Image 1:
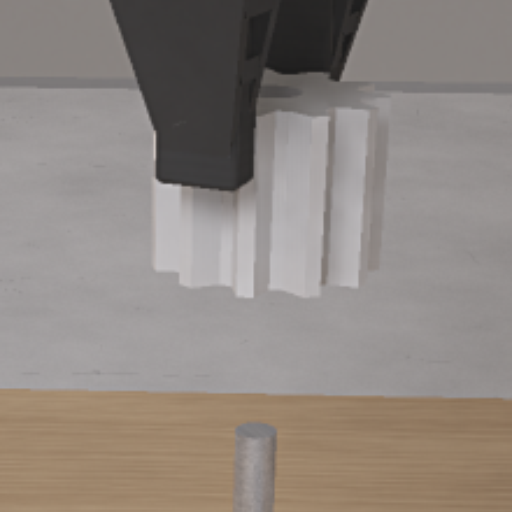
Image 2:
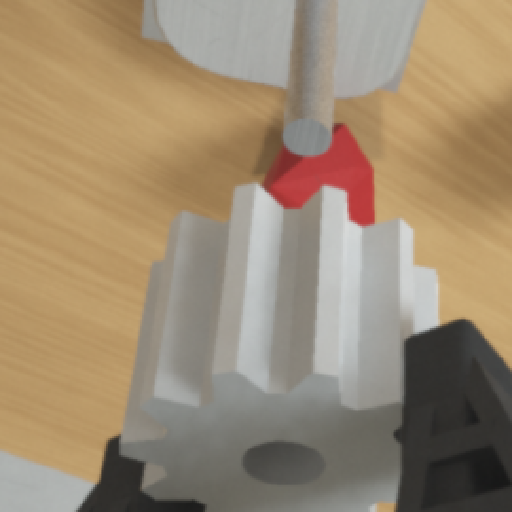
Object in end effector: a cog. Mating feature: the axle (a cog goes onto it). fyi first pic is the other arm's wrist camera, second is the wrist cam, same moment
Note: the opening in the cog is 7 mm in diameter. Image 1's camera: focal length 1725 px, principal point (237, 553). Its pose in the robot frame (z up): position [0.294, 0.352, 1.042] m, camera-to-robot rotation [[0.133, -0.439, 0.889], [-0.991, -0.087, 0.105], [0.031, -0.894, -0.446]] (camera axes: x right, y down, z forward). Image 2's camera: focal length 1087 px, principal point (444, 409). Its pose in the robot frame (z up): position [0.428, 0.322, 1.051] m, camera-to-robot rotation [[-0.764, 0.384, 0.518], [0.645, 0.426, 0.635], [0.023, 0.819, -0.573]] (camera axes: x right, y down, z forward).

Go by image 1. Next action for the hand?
It's lined up and straight, so slide it straight on.
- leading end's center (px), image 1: (265, 263)
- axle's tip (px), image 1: (256, 430)
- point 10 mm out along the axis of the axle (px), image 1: (259, 352)
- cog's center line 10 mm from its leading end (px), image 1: (268, 177)
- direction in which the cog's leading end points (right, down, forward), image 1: [-0.03, 0.90, 0.44]
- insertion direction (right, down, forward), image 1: [-0.03, 0.89, 0.45]
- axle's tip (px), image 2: (307, 138)
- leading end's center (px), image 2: (296, 286)
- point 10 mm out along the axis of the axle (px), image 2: (302, 205)
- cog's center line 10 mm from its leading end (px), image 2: (290, 371)
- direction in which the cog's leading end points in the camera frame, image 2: [-0.02, -0.82, 0.57]
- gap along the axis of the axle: 21.2 mm
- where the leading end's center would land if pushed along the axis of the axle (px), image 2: (307, 133)
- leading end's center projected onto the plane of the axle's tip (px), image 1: (259, 432)
